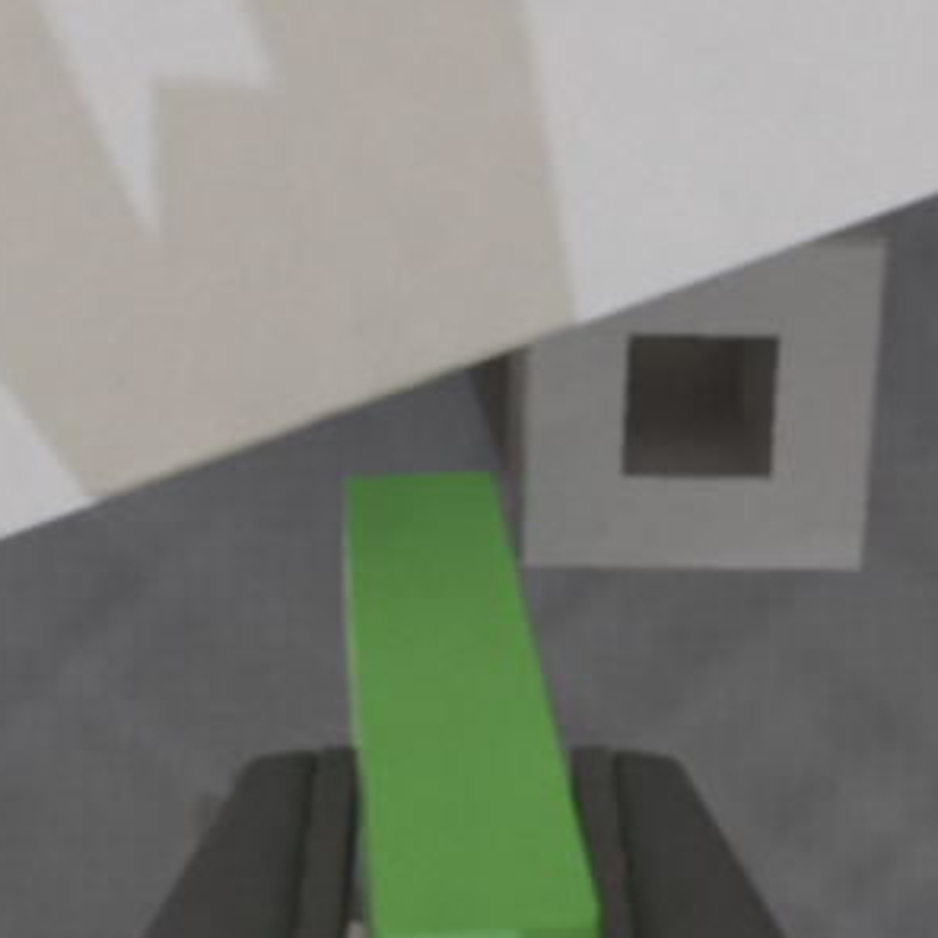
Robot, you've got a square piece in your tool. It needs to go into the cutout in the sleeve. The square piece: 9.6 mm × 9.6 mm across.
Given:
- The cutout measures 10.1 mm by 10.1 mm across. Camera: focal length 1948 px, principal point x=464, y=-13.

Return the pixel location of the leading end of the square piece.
x=416, y=540
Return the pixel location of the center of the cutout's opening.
x=700, y=407
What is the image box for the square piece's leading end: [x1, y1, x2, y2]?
[343, 469, 489, 611]
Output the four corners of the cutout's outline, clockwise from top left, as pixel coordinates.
x=627, y=333, x=780, y=336, x=771, y=479, x=620, y=477
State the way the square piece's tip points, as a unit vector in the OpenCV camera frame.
[-0.09, -0.17, 0.98]
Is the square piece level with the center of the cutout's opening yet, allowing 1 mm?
Yes
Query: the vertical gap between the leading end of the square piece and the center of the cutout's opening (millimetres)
0
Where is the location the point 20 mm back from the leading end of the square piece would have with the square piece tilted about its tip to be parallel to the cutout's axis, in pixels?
x=419, y=705
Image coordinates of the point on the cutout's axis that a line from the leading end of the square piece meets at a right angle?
x=701, y=409
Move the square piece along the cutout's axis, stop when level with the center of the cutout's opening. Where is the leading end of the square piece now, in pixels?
x=416, y=537
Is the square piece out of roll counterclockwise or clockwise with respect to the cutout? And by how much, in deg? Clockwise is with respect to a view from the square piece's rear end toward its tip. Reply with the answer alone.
2° counterclockwise
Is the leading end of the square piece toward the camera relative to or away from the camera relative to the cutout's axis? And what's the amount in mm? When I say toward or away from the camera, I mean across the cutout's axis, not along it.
6 mm away
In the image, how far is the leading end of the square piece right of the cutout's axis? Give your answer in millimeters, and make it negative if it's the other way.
-20
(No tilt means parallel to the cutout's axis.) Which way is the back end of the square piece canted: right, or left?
It's canted right.
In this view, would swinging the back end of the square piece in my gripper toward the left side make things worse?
No
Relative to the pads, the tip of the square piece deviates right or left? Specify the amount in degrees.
5° left
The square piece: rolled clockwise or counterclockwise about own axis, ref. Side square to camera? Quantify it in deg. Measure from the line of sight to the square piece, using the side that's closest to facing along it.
7° clockwise
